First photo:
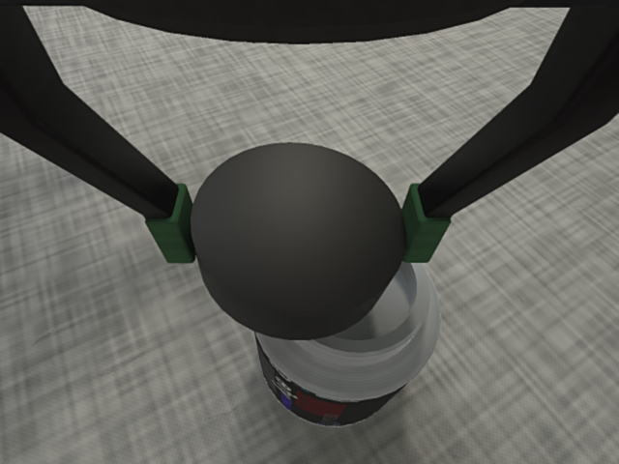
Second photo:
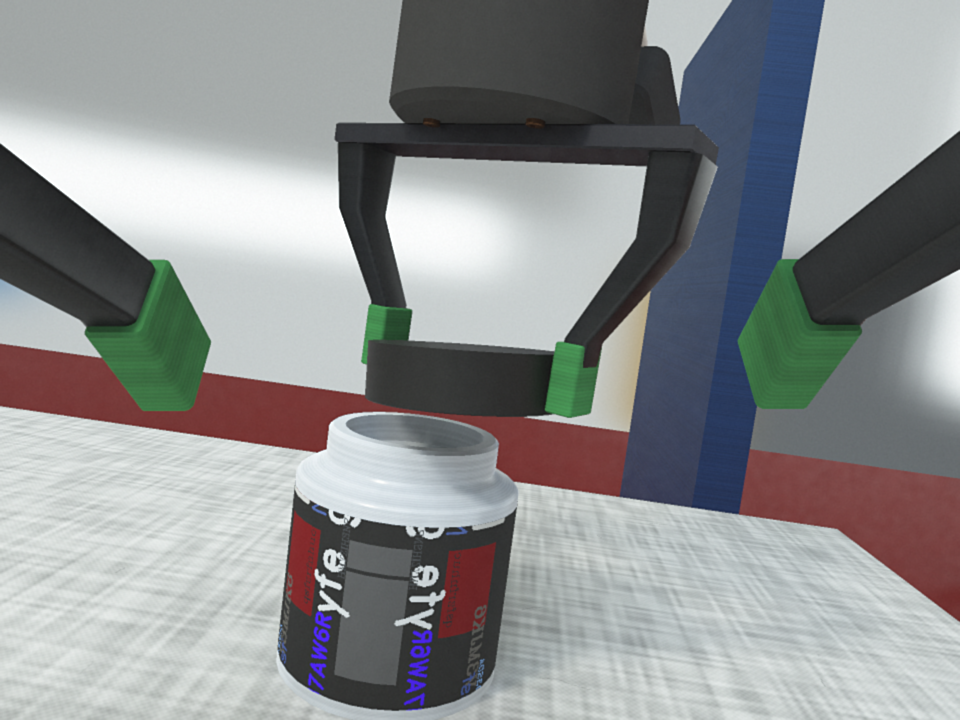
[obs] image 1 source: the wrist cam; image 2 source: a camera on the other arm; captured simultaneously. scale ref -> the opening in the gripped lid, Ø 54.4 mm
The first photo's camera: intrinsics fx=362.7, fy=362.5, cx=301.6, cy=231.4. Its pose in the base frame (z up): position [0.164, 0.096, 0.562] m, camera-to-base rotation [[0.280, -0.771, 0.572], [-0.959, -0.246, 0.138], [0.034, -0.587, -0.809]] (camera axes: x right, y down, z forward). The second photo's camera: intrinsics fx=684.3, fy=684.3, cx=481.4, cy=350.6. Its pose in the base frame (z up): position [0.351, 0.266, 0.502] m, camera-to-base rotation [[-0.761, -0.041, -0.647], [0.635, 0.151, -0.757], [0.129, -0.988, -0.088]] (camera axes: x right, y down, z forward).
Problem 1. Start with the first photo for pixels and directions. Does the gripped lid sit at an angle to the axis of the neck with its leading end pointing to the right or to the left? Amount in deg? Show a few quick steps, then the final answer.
Leading end at (295, 247)
10 mm back along its center line: (299, 228)
If it were straight, that would be at (296, 228)
The difference has a component of 2.7 px to the right
At about 3.48 px/mm, that's 2.7 / 3.48 = 0.8 mm
Its tail end leans asin(0.8 / 10) = 5° that way, so its leading end points to the left
Final answer: left, 5°
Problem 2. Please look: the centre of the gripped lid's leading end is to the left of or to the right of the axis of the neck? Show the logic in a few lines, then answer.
Leading end at (295, 247), neck at (351, 276)
Gap along the axis ≈ 12.9 mm
Pushed straight on, it lands at (295, 268)
Its miss has a component of 57.0 px to the left
Scale that way ≈ 2.98 px/mm
Offset = 57.0 / 2.98 = 19.1 mm
Final answer: left
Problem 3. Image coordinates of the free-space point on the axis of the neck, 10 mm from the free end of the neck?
(356, 260)
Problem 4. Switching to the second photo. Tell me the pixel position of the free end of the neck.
(415, 429)
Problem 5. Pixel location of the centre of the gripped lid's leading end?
(464, 402)
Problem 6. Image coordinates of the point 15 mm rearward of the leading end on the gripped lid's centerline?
(467, 351)
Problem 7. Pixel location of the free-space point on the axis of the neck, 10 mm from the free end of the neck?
(419, 398)
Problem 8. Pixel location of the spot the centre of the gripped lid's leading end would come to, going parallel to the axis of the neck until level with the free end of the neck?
(459, 444)
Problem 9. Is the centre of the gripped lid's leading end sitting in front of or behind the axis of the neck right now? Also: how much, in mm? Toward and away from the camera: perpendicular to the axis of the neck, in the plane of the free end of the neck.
in front, 13.3 mm
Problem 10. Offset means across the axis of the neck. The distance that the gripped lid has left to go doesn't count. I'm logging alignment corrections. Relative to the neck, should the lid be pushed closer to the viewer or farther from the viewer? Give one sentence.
It should be pushed farther from the viewer.
